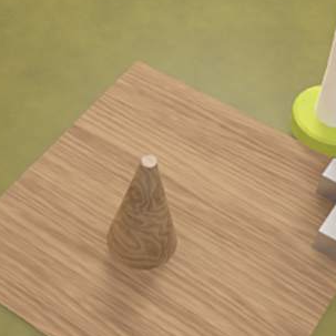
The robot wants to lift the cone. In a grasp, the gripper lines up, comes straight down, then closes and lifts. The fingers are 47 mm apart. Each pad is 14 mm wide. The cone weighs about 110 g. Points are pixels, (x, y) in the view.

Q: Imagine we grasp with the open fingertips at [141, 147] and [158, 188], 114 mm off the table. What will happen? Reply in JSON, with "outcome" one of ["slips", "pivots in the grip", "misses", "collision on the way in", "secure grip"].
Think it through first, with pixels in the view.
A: Way in: clear.
The fingers overlap it by 9 mm from their tips.
Width at the pads: 16 mm
Once gripped, the pads press on it about 15° from head-on.
Weight: about 110 g
Center of mass: [143, 217], 1 mm horizontally from the middle of where it's gripped
The pads can hold that.
Answer: {"outcome": "secure grip"}
